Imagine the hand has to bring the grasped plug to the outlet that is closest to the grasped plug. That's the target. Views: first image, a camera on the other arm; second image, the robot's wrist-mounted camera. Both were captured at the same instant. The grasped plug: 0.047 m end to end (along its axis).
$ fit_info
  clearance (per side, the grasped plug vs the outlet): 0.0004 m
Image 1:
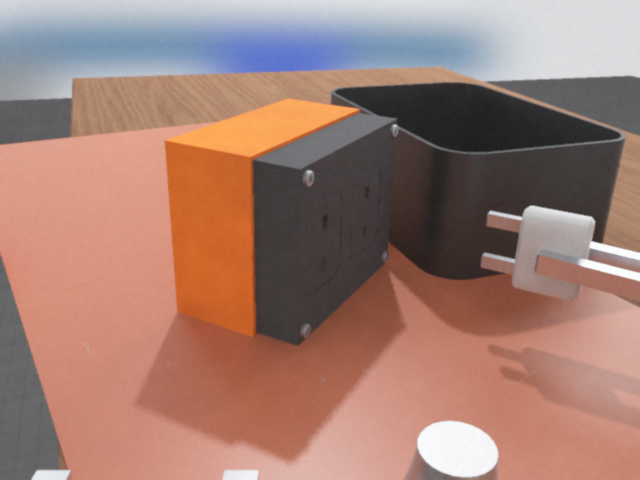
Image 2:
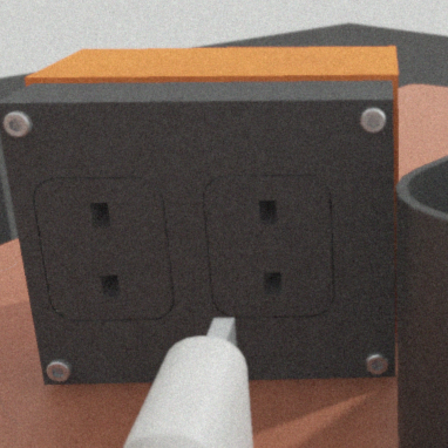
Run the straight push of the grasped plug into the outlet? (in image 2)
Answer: Yes. It's lined up and straight, so push it straight in.
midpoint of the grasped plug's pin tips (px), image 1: [484, 239]
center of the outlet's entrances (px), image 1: [365, 212]
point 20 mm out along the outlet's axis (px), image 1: [401, 220]
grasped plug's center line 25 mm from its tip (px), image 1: [537, 250]
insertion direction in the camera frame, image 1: [-0.88, -0.21, 0.42]
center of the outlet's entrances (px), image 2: [270, 248]
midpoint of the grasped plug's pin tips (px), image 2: [229, 377]
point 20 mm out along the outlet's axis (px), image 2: [260, 280]
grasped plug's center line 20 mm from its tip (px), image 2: [210, 439]
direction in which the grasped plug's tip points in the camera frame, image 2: [-0.04, -0.32, 0.95]
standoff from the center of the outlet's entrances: 63.5 mm
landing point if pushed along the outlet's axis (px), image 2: [270, 249]
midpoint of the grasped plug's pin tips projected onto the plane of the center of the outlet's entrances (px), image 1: [365, 213]
